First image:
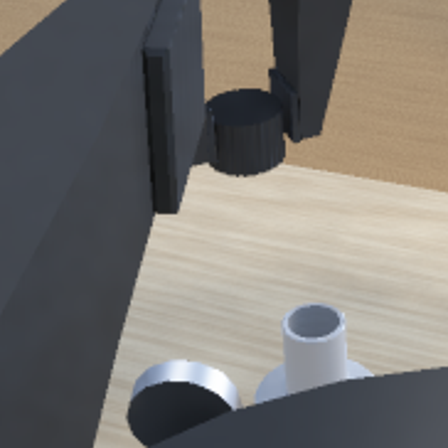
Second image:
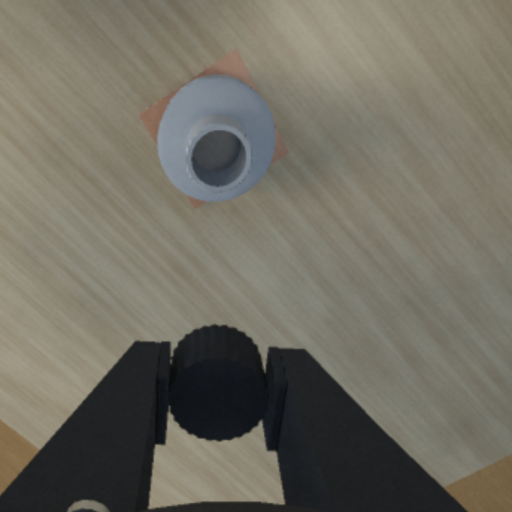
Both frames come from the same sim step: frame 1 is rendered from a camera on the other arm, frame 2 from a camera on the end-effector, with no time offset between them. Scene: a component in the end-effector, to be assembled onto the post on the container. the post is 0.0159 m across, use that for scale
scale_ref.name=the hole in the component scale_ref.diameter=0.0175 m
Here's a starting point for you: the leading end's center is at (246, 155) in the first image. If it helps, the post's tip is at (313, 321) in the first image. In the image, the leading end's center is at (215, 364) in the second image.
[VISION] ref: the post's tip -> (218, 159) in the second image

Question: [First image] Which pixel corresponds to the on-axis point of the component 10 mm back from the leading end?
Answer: (243, 123)

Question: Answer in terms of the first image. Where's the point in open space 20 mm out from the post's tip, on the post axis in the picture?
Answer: (309, 254)

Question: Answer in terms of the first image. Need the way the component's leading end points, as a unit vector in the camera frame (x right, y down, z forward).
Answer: [0.03, 0.92, 0.39]

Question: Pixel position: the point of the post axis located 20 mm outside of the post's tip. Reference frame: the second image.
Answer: (221, 177)

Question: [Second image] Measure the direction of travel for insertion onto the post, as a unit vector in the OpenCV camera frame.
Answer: [0.07, -0.48, 0.88]

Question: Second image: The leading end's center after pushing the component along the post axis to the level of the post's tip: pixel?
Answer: (213, 315)

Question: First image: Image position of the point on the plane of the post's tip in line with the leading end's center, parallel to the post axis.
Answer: (252, 238)

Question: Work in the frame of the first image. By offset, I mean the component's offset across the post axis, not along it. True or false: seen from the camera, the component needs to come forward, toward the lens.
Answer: True

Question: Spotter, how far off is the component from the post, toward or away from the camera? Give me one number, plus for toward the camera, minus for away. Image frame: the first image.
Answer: -39 mm

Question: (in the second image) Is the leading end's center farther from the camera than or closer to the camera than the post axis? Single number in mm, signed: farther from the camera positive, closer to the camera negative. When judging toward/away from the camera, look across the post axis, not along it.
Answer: +41

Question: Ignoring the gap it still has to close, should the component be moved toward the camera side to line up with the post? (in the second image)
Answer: Yes
